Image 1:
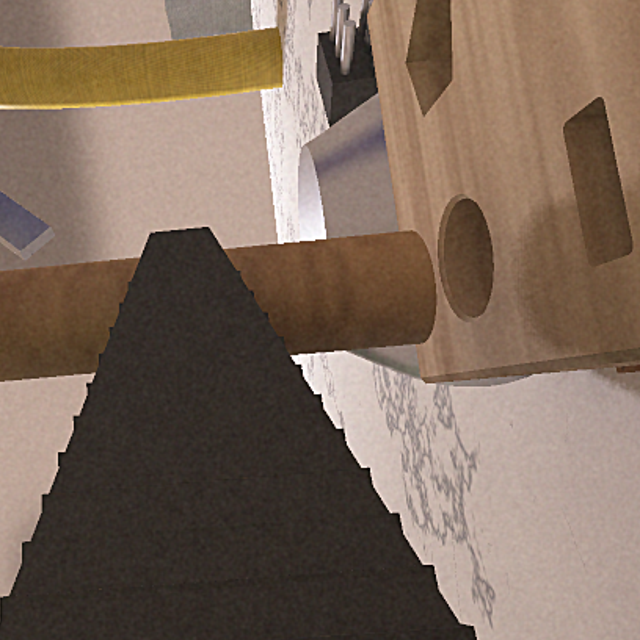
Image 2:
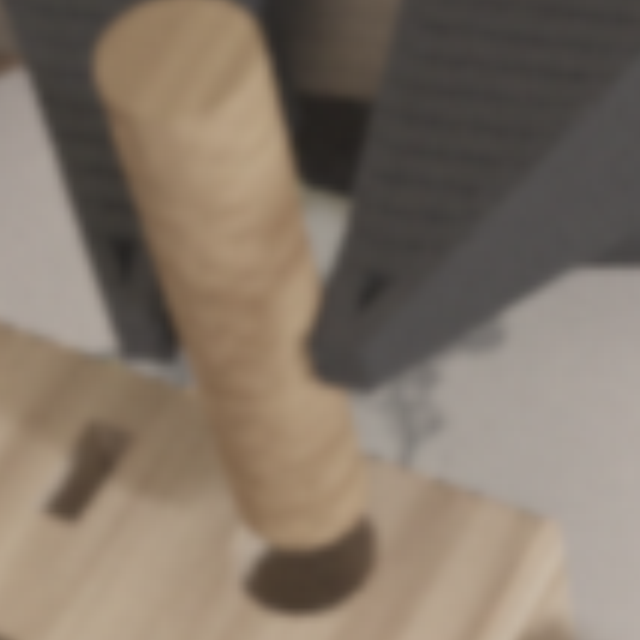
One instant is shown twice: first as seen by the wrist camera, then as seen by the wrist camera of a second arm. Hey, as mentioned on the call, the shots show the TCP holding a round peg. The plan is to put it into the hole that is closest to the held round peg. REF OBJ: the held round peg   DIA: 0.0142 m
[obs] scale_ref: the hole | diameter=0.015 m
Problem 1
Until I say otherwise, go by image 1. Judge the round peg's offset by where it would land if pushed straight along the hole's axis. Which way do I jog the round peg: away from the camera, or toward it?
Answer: away
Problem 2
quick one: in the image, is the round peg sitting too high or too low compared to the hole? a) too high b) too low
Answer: b
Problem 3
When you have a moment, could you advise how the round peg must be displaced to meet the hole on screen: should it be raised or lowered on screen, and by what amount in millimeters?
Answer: Raised, 3.0 mm
